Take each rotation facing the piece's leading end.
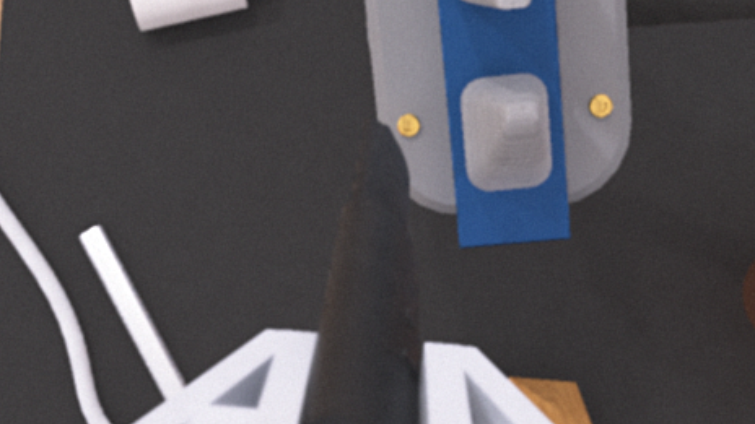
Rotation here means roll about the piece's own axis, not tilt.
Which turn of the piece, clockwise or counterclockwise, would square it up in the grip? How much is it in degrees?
counterclockwise, 29°

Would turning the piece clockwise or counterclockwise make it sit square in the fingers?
counterclockwise
